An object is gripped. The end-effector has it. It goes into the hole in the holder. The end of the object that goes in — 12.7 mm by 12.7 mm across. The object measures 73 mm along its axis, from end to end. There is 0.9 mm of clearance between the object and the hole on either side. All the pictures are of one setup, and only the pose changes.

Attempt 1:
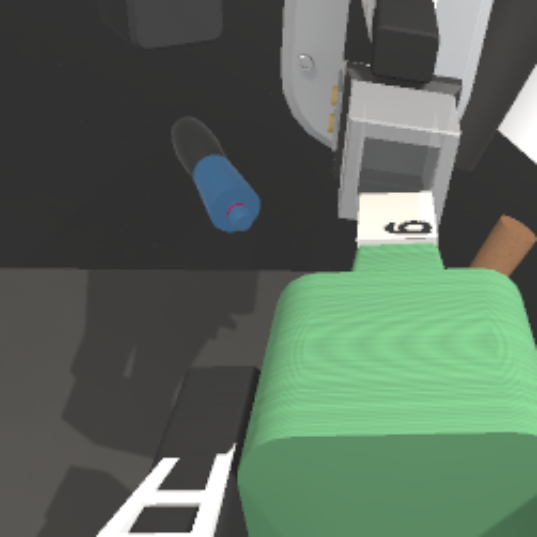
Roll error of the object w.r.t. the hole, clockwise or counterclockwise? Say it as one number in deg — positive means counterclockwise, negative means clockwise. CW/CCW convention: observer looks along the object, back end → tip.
+11
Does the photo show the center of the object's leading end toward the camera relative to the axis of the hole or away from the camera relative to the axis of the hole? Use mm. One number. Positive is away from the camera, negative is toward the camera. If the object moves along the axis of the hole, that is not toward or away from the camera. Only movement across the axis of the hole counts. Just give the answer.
+2
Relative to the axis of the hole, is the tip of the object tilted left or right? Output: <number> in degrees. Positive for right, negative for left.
0
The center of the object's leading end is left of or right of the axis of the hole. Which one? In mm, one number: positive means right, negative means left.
0

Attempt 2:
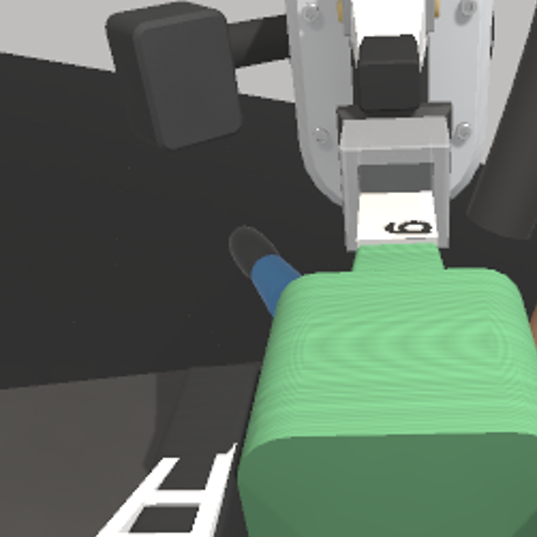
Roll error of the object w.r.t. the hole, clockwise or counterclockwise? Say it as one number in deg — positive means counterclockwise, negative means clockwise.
0
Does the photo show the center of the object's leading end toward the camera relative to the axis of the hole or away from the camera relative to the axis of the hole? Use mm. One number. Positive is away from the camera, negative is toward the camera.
0
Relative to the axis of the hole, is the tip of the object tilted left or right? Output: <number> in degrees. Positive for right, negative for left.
0
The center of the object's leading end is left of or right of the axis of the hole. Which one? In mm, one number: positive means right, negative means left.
0

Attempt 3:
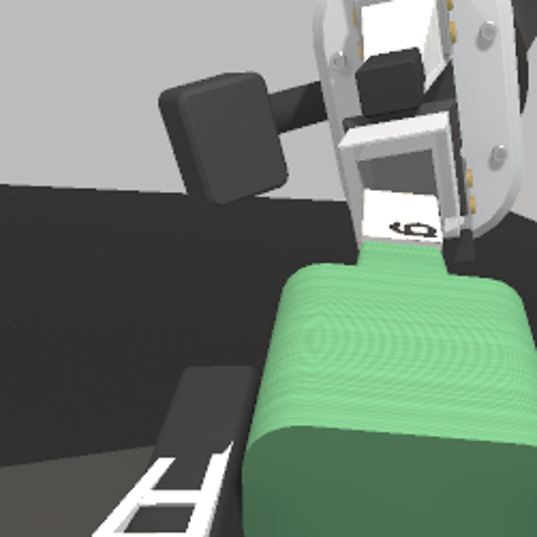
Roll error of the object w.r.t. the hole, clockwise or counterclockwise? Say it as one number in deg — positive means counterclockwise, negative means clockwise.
-16
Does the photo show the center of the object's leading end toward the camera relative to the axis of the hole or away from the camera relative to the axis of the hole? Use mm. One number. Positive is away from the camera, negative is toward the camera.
+2
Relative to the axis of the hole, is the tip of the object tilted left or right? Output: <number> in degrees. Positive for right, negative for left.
-6
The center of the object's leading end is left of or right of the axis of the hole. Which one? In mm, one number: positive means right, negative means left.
+1

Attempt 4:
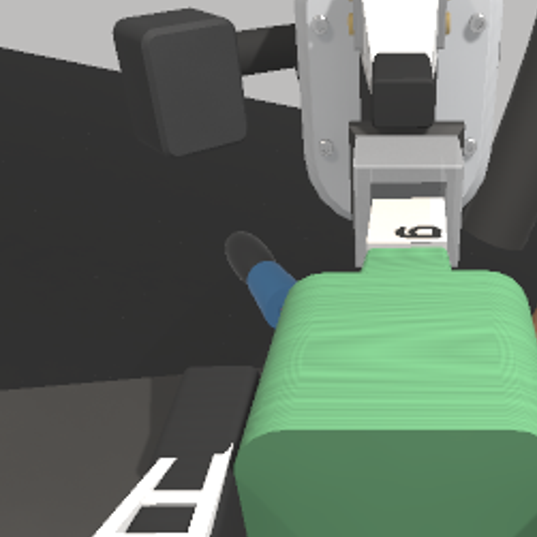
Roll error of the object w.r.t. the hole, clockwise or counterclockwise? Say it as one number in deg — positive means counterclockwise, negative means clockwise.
+2
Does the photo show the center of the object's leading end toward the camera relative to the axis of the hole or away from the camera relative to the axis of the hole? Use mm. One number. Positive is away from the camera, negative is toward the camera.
-2
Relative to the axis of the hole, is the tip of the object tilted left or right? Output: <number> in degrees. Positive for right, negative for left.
+2
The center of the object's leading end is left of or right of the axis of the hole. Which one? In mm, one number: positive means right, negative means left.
0
